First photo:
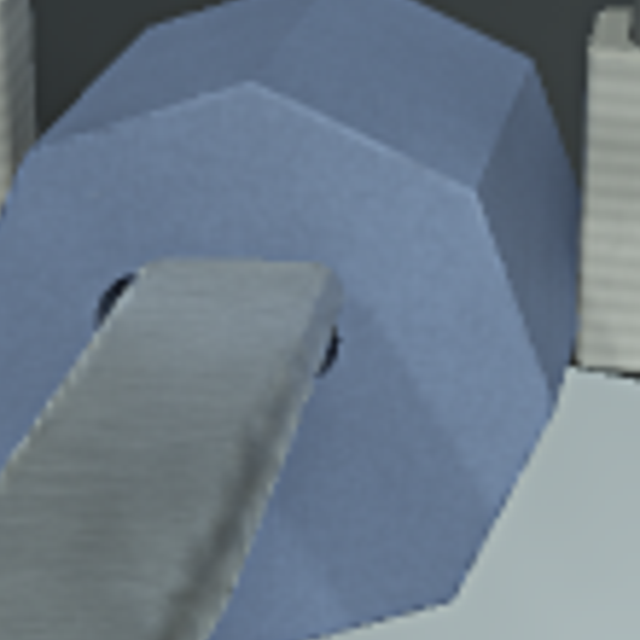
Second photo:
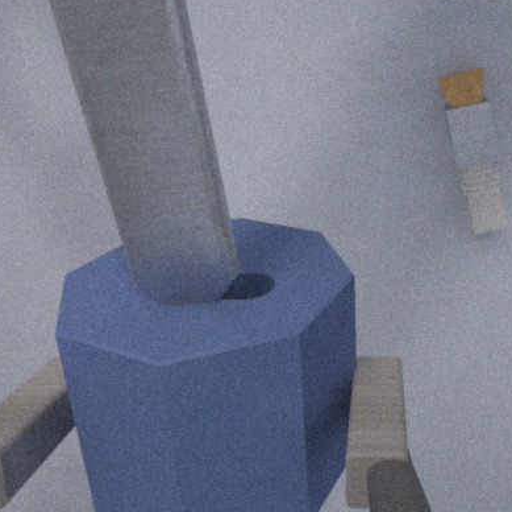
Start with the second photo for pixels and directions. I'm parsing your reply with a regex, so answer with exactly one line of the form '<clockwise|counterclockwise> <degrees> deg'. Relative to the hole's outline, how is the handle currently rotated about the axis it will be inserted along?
counterclockwise 2 deg
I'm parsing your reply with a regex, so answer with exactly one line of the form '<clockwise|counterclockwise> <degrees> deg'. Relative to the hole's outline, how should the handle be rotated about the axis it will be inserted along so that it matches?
clockwise 2 deg
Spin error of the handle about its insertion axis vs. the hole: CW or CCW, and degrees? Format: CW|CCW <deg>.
CCW 2
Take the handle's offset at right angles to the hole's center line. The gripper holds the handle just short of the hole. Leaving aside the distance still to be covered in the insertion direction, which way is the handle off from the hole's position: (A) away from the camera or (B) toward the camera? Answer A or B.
B
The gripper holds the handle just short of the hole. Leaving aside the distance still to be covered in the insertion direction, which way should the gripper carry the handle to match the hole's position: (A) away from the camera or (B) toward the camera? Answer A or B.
A
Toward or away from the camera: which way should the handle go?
Away from the camera
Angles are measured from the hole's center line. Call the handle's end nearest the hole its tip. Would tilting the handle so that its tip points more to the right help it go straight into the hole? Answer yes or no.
no
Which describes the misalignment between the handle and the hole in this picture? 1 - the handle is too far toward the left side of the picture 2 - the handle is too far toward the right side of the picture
1
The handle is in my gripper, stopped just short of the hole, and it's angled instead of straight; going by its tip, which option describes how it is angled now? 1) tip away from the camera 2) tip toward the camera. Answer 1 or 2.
1
